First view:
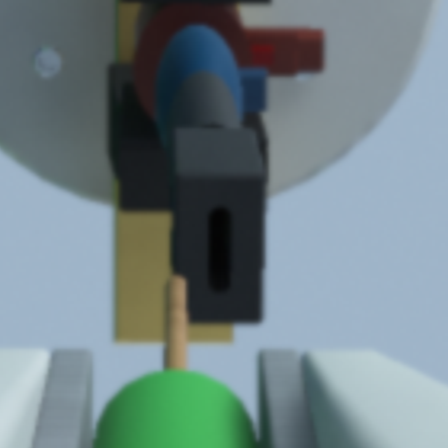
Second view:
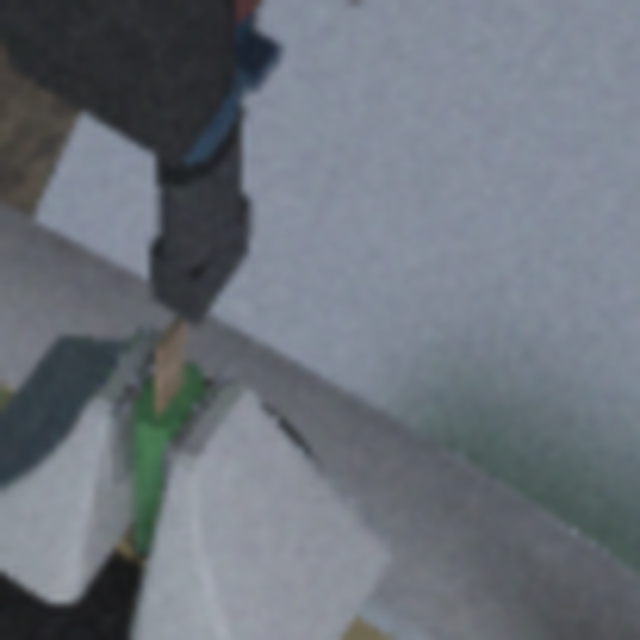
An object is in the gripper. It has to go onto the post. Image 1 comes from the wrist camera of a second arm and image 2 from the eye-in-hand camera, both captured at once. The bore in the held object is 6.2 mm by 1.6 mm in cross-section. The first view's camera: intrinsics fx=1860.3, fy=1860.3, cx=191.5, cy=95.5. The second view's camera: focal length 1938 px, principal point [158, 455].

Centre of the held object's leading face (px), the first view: [219, 250]
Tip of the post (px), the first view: [175, 324]
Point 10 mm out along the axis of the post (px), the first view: [175, 278]
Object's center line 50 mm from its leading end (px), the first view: [198, 103]
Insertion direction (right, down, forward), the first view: [0.01, 0.17, -0.99]
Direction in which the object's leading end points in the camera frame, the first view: [0.03, 0.20, -0.98]
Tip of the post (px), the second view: [171, 329]
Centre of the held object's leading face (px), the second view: [200, 274]
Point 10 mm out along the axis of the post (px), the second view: [172, 300]
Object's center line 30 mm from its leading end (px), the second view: [200, 163]
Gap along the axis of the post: 20.4 mm
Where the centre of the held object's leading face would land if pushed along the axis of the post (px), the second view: [195, 337]
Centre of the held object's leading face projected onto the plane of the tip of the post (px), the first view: [227, 338]
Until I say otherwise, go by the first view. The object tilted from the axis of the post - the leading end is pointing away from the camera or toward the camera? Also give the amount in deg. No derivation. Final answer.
Away, 1.7 deg
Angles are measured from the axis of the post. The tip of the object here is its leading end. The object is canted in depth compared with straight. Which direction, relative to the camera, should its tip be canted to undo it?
Toward the camera
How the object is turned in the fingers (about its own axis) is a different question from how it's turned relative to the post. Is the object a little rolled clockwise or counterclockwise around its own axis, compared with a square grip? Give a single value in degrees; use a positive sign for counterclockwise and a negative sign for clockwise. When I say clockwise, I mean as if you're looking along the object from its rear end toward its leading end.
0.0
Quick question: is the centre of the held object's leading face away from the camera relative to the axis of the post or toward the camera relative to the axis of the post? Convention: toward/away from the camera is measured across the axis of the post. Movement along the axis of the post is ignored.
Away
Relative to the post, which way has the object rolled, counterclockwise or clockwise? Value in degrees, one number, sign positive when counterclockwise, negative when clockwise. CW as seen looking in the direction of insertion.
+0.5
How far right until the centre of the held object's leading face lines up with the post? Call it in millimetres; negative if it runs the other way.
-2.9
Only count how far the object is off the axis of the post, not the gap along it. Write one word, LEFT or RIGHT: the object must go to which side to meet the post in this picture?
LEFT
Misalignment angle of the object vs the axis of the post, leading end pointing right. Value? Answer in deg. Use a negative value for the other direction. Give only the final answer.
+1.0
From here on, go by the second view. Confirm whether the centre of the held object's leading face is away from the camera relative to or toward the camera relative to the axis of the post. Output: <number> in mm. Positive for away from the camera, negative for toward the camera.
-0.8
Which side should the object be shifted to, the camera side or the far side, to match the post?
The far side, 0.8 mm.
